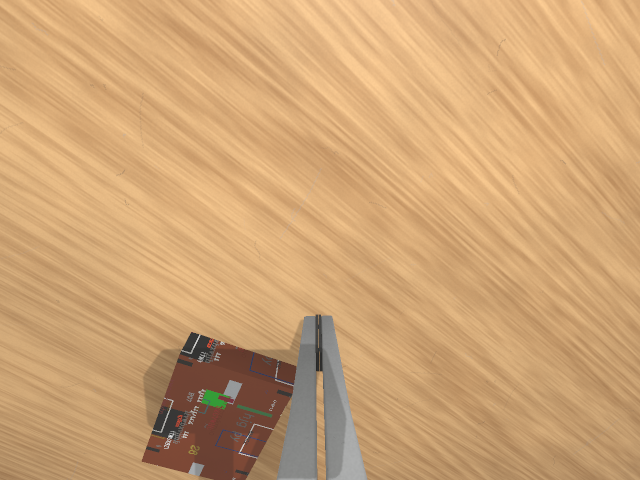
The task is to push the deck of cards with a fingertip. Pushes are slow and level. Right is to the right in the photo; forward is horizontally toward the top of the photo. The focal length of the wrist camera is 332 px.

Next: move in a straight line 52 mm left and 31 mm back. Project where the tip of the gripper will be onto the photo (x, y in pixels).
(219, 372)

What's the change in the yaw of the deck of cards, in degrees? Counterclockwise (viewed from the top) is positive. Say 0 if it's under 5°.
15

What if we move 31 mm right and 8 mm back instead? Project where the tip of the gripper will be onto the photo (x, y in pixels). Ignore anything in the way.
(379, 335)

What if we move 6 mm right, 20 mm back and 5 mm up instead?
(331, 362)

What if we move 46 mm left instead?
(225, 324)

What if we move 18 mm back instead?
(318, 352)

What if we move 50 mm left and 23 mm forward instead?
(212, 283)
